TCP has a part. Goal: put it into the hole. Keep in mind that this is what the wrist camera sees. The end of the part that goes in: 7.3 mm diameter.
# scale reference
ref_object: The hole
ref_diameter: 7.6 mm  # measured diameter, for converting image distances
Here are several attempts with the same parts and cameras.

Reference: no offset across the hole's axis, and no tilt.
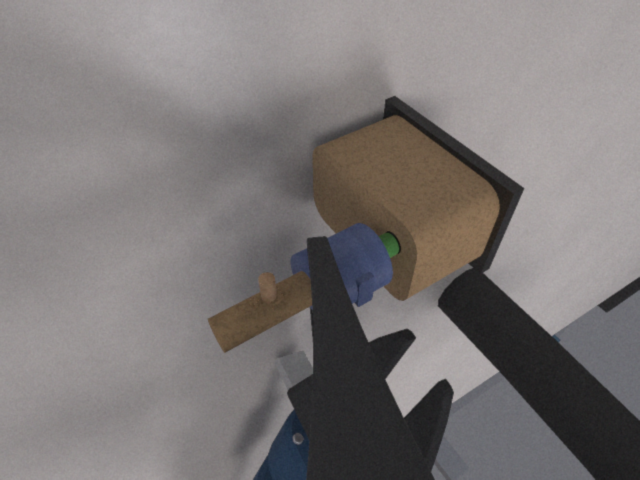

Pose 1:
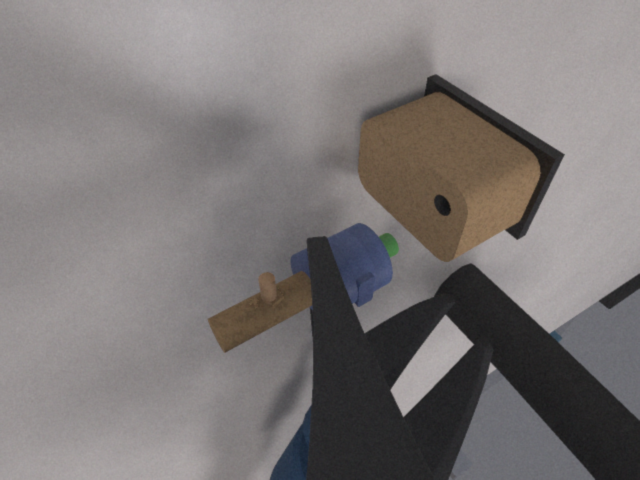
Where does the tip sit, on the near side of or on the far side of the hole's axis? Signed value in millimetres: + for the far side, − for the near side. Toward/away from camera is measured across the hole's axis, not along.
-3.1
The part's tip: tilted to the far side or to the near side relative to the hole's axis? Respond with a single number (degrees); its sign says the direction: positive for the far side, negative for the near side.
0
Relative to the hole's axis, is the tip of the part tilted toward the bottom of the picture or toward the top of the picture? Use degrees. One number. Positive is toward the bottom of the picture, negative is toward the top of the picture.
0
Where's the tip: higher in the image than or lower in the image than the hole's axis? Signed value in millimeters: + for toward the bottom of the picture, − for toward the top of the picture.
3.1
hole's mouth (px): (442, 205)
